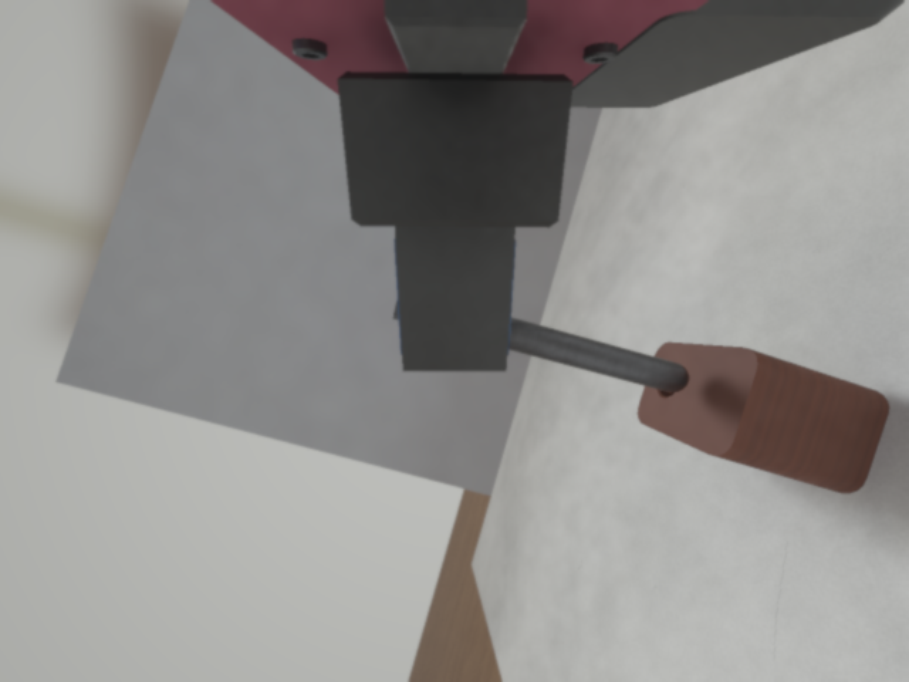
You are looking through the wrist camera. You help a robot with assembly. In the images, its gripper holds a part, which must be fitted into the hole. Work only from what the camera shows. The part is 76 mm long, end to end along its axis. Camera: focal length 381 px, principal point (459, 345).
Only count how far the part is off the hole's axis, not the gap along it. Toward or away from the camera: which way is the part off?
Toward the camera
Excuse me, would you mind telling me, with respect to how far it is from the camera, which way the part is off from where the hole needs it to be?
Too near the camera
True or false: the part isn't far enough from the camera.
True
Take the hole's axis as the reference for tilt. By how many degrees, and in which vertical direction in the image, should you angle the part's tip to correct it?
2° down
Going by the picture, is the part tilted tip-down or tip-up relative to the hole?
tip-up
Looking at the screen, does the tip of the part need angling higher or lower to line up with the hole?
Lower
